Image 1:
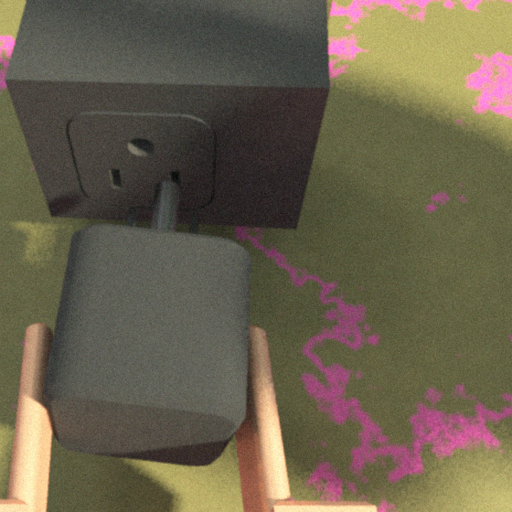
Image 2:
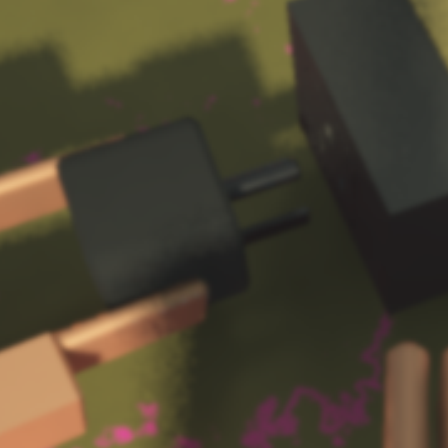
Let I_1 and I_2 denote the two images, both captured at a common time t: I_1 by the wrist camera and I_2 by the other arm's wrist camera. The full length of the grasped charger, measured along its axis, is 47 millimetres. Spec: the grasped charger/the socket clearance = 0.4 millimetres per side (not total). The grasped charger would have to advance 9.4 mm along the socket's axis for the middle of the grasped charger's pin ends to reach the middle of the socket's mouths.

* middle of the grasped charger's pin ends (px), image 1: (165, 203)
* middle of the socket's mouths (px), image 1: (143, 165)
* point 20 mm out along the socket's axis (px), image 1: (132, 248)
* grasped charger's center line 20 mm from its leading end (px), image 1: (155, 292)
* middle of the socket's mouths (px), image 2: (330, 148)
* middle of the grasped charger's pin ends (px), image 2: (298, 180)
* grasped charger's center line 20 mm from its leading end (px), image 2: (211, 209)
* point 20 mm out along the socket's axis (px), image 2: (245, 177)
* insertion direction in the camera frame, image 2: [0.91, -0.34, 0.23]
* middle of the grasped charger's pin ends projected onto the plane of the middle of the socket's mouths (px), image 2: (339, 166)
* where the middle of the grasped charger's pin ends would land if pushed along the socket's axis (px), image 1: (169, 165)
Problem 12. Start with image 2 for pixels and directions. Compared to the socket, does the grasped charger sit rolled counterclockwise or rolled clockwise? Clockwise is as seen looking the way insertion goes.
clockwise
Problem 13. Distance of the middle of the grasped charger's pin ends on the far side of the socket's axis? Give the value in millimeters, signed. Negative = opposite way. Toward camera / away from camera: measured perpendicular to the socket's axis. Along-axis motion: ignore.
-3.2
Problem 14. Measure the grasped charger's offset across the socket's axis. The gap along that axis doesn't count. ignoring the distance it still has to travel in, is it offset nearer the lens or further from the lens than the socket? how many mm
nearer the lens, 3.2 mm
